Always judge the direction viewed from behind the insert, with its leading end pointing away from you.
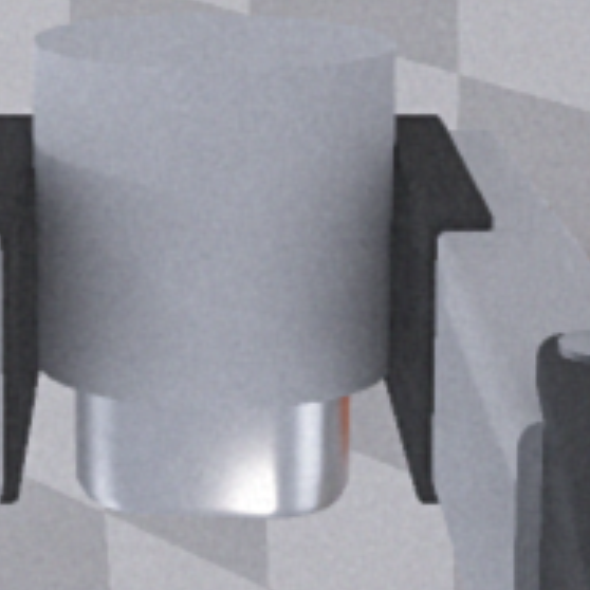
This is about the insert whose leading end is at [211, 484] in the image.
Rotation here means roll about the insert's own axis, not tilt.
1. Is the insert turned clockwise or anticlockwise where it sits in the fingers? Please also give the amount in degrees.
clockwise, 5°
